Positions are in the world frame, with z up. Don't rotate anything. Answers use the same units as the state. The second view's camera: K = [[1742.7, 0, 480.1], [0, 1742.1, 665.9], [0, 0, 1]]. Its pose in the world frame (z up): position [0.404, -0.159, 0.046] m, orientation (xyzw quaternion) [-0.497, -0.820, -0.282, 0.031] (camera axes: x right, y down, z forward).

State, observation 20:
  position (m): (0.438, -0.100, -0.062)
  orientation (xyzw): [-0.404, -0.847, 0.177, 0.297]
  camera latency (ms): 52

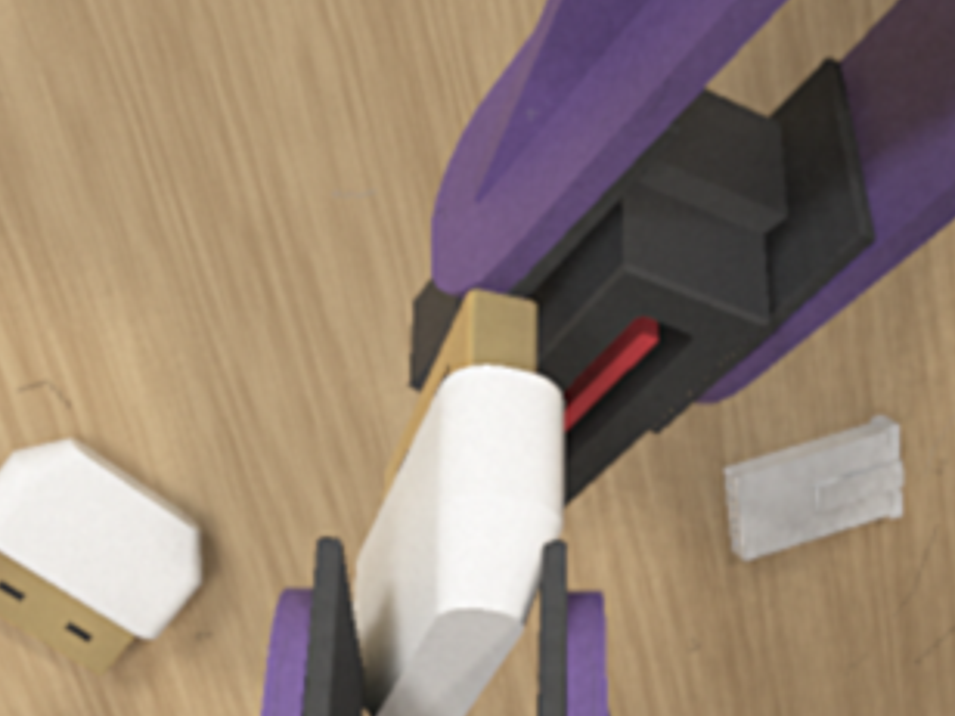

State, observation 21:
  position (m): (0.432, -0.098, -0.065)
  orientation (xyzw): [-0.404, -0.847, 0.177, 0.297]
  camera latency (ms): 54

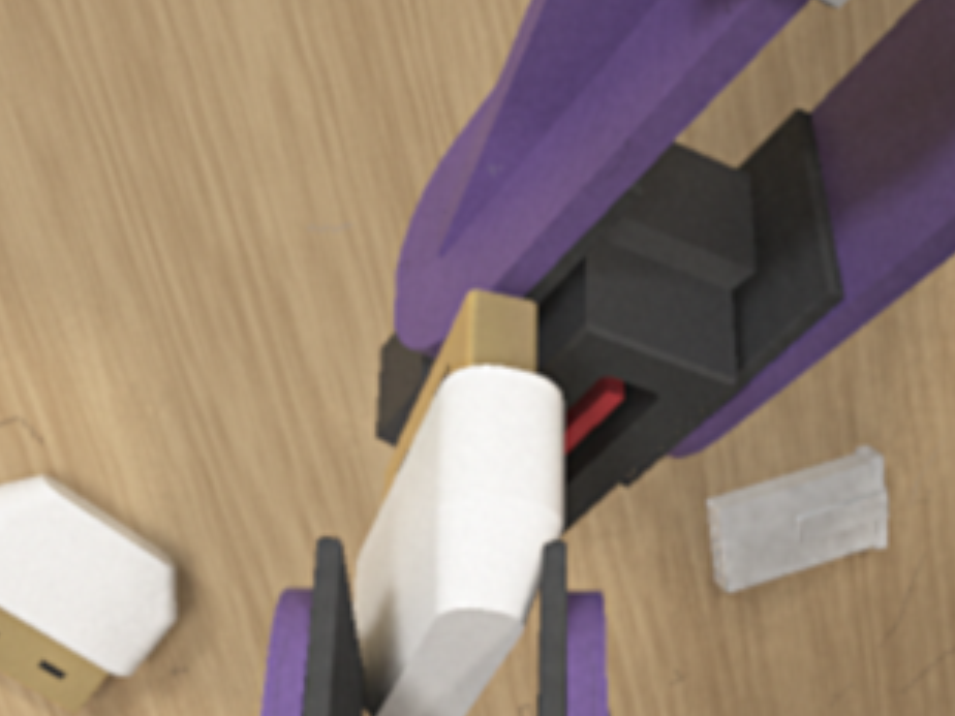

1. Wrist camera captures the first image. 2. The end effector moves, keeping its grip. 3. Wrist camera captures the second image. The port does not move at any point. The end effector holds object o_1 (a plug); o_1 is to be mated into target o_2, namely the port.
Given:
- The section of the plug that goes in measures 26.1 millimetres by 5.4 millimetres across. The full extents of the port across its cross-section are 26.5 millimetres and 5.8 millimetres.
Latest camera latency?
54 ms

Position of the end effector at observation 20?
(0.438, -0.100, -0.062)
